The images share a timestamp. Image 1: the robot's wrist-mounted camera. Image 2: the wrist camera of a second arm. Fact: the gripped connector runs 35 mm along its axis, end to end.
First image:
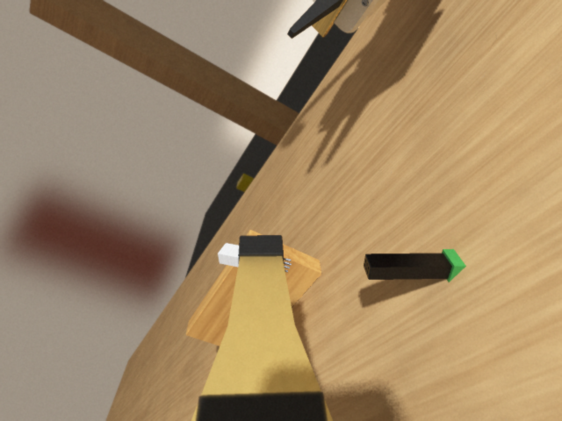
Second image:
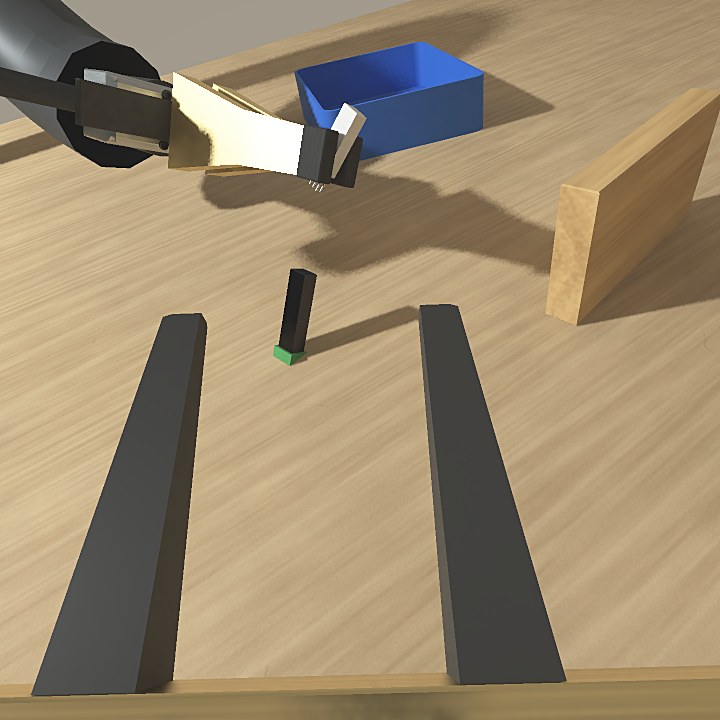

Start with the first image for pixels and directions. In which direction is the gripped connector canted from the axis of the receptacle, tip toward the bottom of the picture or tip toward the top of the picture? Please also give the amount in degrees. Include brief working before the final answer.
Tip at (289, 265)
30 mm back along its center line: (231, 254)
If it were straight, that would be at (224, 266)
The difference has a component of 12.1 px toward the top of the picture
At about 2.11 px/mm, that's 12.1 / 2.11 = 5.7 mm
Its back end leans asin(5.7 / 30) = 11° that way, so its tip points toward the bottom of the picture
Final answer: 11 deg down

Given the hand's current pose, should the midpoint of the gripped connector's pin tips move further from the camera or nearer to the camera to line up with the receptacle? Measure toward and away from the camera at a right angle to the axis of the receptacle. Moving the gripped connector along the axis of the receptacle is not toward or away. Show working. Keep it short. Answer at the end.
The first image: tip at (289, 265), receptacle at (366, 266)
The second image: tip at (315, 187), receptacle at (303, 271)
Let g be the gap along the axis, d the offset away from the first image's camera, and s the offset downward in the first image
s ≈ -0.9 mm
In the first image it looks 35.1 mm out along the axis: 0.96 g + 0.28 d = 35.1
In the second image it looks -1.0 mm across the axis (right is positive): 0.99 d + 0.11 s = -1.0
Solving: g = 36.8 mm, d = -0.9 mm
Final answer: Further

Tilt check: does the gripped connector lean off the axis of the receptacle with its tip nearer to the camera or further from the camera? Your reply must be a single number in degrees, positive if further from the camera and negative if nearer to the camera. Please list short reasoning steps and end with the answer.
If it were straight, the gripped connector would be seen about 86° from end-on
It's seen about 105° from end-on
Its back end leans 105 - 86 = 19° further from the camera, so its tip points nearer to the camera
Final answer: -19

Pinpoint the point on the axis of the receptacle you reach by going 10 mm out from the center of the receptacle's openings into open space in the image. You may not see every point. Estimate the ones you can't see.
(345, 266)

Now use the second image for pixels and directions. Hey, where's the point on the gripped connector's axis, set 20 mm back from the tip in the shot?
(337, 145)

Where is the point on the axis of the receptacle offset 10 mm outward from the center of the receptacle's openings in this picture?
(307, 249)

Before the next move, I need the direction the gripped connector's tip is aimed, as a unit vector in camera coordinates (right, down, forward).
[-0.50, 0.71, 0.50]

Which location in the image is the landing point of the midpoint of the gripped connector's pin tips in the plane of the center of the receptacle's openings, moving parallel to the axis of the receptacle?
(301, 271)

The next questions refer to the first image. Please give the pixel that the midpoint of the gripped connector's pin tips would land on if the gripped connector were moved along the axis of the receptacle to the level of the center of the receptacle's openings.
(367, 264)
